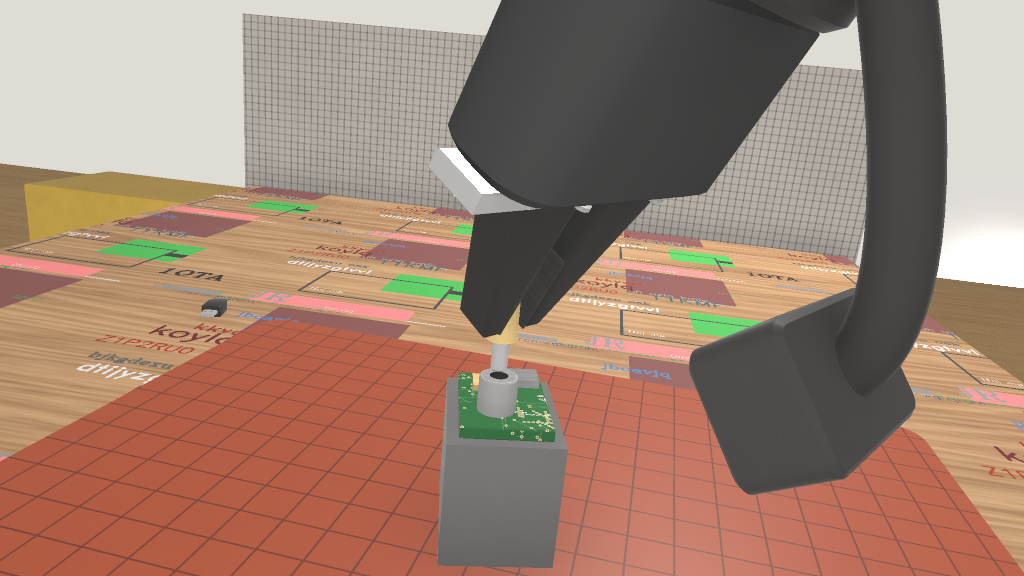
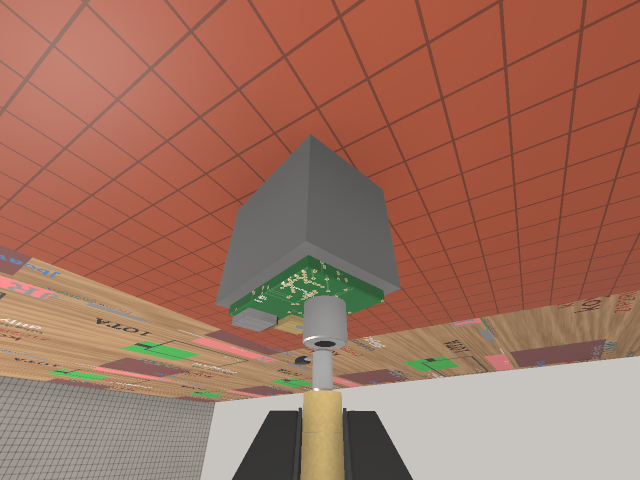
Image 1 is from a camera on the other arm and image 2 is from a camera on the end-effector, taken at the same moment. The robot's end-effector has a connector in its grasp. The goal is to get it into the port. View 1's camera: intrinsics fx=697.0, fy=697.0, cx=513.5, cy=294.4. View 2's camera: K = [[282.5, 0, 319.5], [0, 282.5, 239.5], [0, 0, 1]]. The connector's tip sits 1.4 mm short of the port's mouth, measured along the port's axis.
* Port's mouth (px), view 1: [499, 375]
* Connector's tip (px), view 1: [498, 369]
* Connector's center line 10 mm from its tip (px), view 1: [501, 341]
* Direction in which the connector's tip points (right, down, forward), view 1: [-0.09, 0.95, 0.29]
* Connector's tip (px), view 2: [322, 350]
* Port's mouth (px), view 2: [325, 343]
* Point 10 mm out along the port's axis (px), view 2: [325, 382]
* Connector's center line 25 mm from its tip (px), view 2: [322, 460]
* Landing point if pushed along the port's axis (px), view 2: [322, 345]
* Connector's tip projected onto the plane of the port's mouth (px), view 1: [498, 373]
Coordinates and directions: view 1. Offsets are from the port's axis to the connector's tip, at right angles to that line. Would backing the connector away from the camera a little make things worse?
Yes
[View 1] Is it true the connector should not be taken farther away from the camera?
Yes
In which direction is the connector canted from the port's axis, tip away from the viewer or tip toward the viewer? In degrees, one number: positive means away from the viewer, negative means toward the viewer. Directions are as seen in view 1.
0
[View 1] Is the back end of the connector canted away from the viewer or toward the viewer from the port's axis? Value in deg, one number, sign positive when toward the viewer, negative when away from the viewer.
0
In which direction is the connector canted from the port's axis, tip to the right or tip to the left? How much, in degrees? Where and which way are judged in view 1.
0°
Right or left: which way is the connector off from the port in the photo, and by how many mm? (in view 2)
Left, 1 mm
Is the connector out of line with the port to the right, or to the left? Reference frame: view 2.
left
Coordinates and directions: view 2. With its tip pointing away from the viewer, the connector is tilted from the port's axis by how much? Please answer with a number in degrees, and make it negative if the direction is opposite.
0
